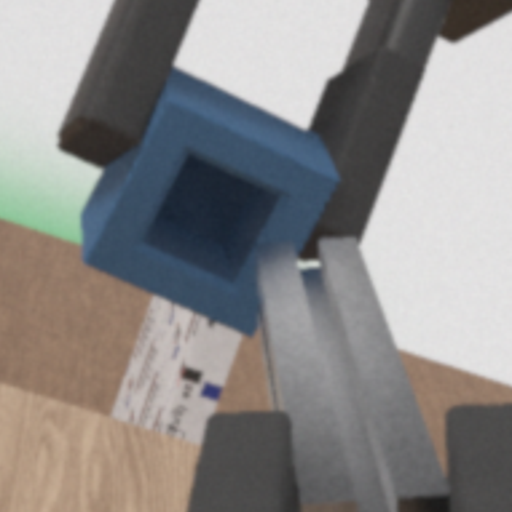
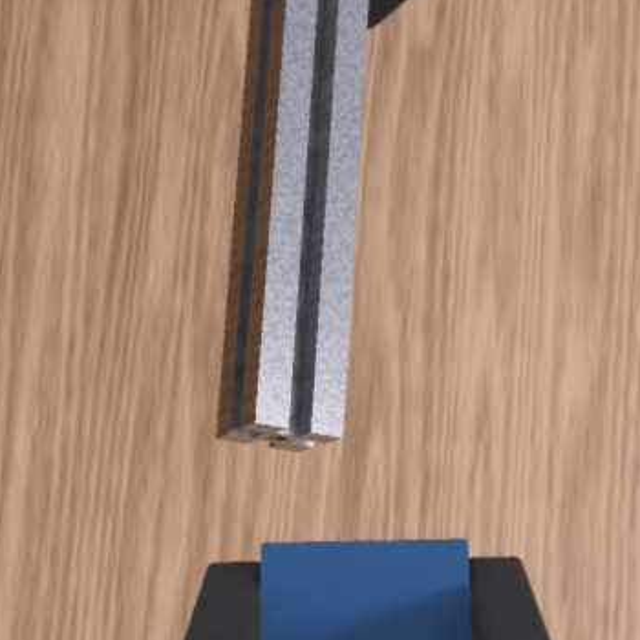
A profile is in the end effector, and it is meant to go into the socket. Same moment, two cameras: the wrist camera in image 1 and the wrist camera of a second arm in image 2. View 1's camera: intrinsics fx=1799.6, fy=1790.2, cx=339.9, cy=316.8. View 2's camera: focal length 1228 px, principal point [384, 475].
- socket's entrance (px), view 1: [211, 222]
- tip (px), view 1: [307, 288]
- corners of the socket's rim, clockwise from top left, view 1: [188, 155], [281, 199], [234, 286], [141, 245]
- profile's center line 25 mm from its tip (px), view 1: [321, 344]
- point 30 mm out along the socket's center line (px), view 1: [229, 290]
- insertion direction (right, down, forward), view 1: [-0.15, -0.37, 0.92]
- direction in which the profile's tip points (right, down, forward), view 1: [-0.09, -0.32, 0.94]
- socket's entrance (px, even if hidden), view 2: [364, 555]
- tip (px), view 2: [278, 438]
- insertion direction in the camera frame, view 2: [0.02, 0.98, -0.21]
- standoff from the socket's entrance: 18.7 mm
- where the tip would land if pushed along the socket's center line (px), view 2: [278, 555]
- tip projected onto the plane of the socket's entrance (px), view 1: [292, 246]
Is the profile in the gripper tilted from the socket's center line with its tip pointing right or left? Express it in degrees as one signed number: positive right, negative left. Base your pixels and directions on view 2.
-4
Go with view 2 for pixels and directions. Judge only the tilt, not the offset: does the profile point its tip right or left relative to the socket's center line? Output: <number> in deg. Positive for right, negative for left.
-4
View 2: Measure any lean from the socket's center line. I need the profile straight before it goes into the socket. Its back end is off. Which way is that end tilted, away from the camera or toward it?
Toward the camera.
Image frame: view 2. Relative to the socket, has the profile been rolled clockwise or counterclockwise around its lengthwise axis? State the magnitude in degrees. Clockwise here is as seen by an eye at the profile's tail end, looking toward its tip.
30 degrees counterclockwise
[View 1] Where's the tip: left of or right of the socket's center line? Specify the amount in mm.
10.9 mm right
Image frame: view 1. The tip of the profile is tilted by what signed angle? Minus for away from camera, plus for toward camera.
-4°
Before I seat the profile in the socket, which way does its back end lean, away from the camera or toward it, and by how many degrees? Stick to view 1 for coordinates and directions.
Toward the camera, by 4 degrees.
